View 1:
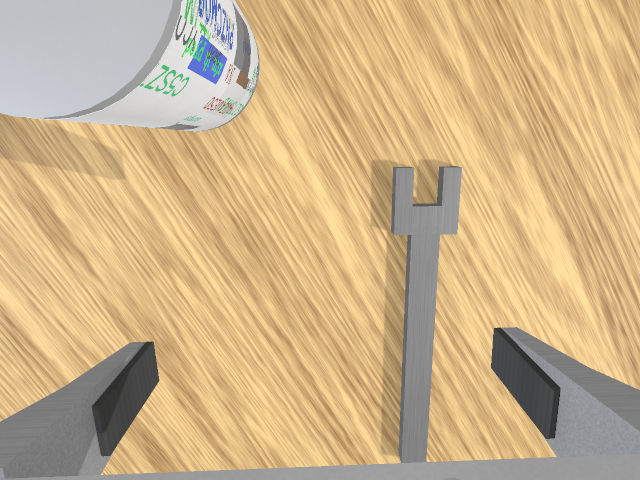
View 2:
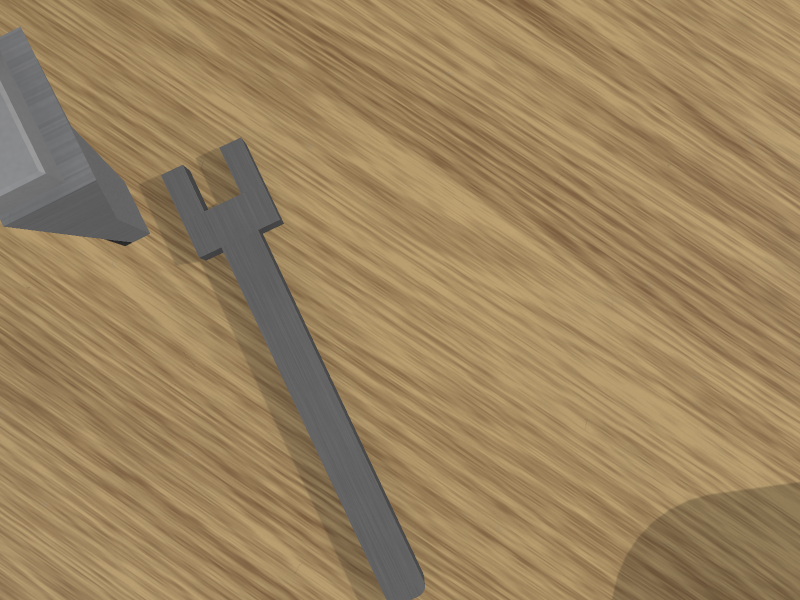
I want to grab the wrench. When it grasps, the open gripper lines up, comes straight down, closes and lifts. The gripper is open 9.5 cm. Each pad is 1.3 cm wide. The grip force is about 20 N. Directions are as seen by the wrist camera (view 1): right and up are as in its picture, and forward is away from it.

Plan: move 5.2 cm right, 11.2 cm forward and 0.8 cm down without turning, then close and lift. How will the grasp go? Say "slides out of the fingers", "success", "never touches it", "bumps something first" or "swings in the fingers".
success

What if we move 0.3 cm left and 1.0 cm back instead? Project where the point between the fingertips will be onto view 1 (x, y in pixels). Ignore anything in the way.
[313, 365]

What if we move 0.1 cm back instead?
[324, 354]
